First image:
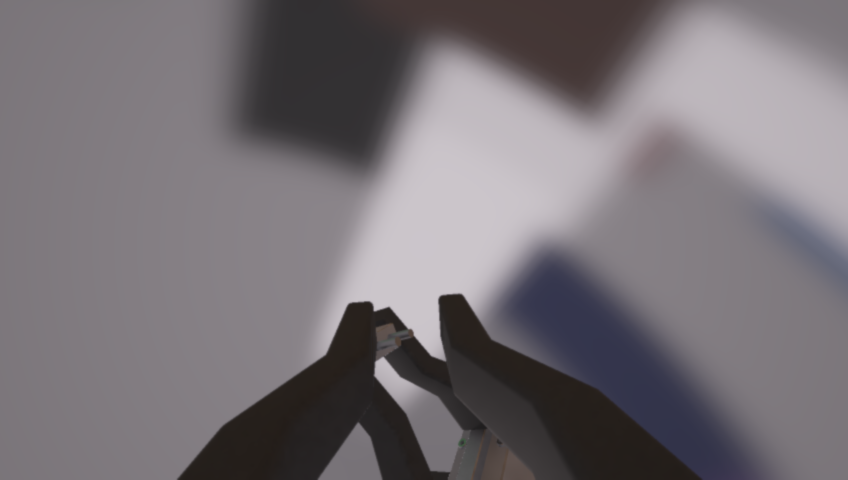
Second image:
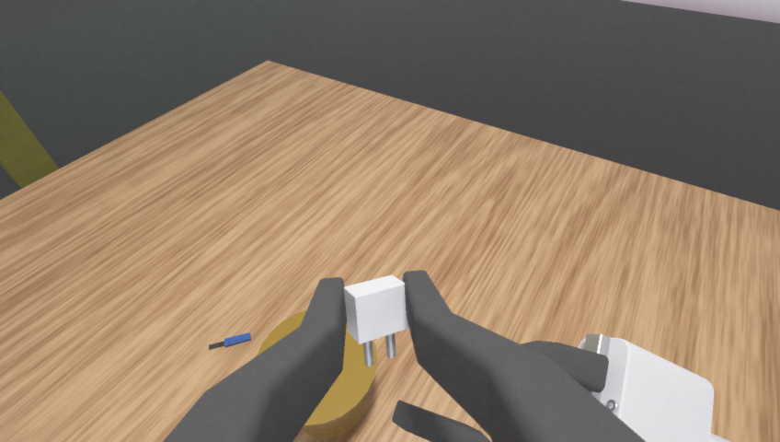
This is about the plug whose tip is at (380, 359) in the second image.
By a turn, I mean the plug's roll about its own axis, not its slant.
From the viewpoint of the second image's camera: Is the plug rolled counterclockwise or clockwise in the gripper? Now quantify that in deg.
24.0 degrees counterclockwise
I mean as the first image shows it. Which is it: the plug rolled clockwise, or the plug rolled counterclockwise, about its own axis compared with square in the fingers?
clockwise
